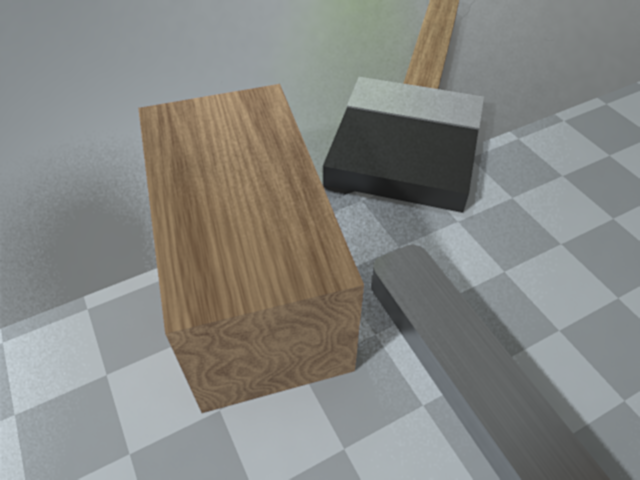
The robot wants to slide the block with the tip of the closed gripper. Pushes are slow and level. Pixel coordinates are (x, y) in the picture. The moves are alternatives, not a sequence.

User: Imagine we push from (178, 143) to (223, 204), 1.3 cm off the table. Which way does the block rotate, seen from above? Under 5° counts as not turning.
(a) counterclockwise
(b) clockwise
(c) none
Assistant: c

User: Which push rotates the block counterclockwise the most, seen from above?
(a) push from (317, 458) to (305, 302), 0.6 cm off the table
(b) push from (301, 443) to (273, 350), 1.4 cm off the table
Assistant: (a)

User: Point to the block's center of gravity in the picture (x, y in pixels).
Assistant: (243, 236)
